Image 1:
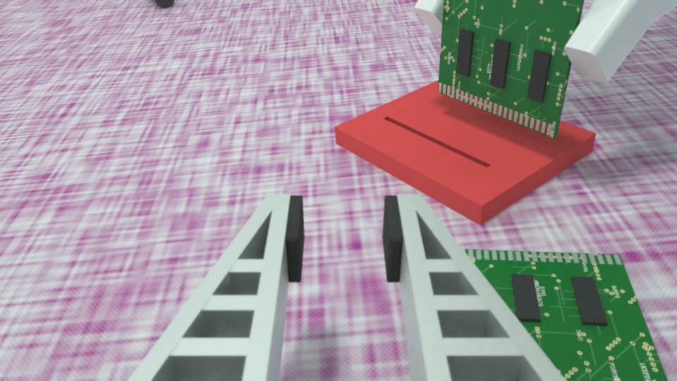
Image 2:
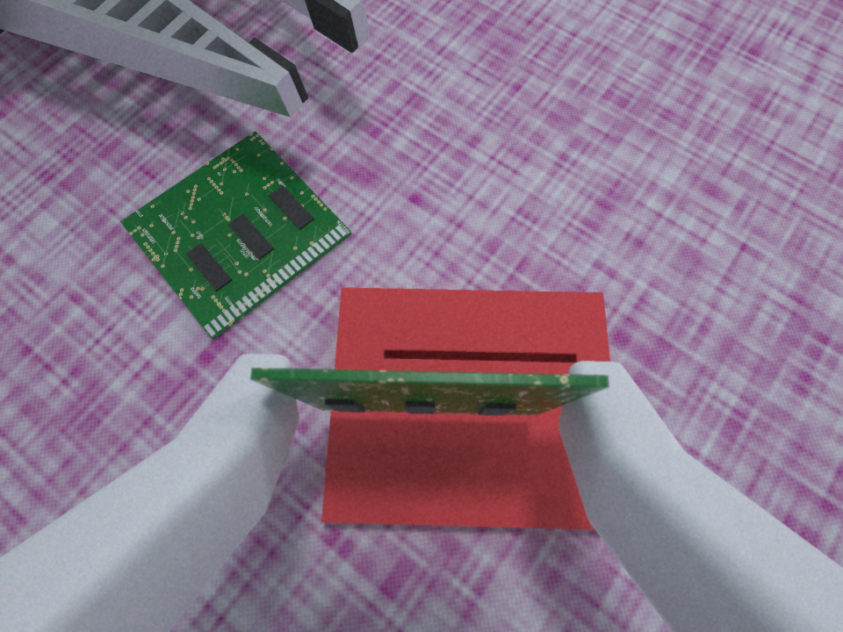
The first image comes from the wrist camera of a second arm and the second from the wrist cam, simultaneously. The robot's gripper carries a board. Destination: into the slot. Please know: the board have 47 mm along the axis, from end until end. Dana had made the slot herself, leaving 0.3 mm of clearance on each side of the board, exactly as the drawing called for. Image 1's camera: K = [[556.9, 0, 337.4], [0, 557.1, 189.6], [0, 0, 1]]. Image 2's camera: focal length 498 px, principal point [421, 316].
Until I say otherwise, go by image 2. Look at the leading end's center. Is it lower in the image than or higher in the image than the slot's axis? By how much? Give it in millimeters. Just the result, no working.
14.4 mm lower
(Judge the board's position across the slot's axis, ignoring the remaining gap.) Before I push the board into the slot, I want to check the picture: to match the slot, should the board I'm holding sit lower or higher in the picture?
higher
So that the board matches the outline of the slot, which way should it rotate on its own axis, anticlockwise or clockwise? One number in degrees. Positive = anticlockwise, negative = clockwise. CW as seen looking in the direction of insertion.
0
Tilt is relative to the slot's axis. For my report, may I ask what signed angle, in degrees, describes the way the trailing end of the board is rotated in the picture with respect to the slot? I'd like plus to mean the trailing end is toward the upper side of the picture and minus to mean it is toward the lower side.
-4°
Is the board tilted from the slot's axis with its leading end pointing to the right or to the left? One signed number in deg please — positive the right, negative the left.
0
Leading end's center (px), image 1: [492, 112]
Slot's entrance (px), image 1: [432, 139]
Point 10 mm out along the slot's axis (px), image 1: [433, 112]
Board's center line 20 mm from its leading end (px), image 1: [499, 53]
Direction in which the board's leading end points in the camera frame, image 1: [0.03, 0.84, 0.54]
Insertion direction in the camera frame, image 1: [0.09, 0.82, 0.57]
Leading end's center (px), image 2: [429, 409]
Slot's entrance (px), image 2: [479, 356]
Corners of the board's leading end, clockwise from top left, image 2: [325, 403], [533, 408], [534, 415], [325, 410]
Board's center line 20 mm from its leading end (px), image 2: [428, 399]
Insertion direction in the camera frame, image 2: [0.01, 0.33, 0.94]
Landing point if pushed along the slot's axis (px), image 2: [429, 415]
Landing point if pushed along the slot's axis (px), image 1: [490, 135]
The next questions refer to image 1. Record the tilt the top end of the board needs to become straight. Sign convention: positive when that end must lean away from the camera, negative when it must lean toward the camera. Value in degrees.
-3°
